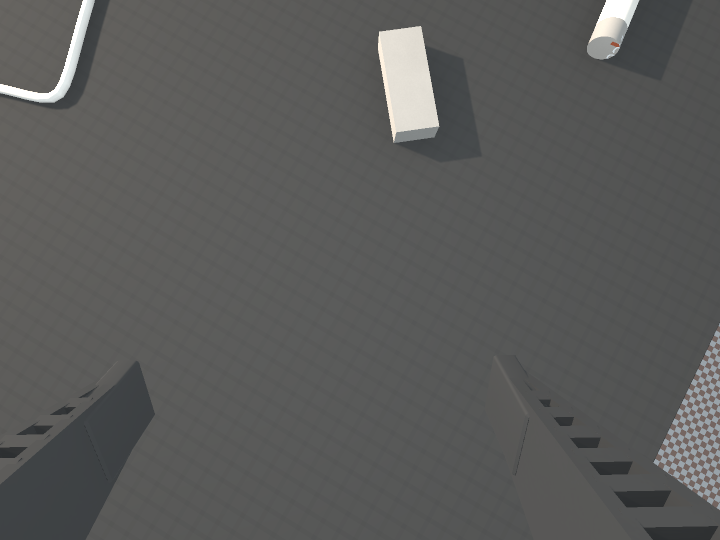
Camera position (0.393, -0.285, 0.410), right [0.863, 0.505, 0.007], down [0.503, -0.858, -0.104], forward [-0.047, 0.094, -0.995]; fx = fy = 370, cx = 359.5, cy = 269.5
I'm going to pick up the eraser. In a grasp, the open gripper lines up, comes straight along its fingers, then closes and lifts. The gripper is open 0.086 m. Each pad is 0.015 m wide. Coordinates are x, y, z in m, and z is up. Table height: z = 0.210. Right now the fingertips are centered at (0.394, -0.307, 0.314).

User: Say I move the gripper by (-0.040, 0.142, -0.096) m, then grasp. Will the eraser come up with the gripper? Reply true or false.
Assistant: true

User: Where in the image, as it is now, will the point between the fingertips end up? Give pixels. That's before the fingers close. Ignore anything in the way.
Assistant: (407, 84)

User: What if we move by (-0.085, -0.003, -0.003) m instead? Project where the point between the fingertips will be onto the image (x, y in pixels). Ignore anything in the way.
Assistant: (42, 231)

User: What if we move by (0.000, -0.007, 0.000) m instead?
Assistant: (305, 409)
